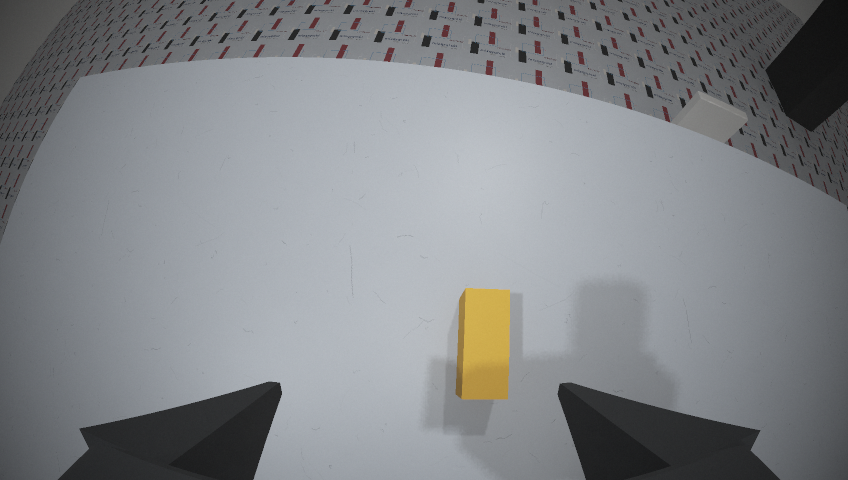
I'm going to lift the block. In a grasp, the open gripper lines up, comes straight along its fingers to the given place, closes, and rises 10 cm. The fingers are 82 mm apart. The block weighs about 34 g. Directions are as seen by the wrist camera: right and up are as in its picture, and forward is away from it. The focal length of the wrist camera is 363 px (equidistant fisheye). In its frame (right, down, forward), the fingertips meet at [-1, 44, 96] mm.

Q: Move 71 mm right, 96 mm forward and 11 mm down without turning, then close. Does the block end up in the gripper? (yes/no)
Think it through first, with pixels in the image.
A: Open fingertips: [476, 340] and [609, 332]
Their height above the table: 9 mm
Way in: a finger hits the block at [478, 366].
Answer: no

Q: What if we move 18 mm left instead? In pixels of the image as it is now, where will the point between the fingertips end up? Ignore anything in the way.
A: [357, 394]

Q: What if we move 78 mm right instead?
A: [659, 374]
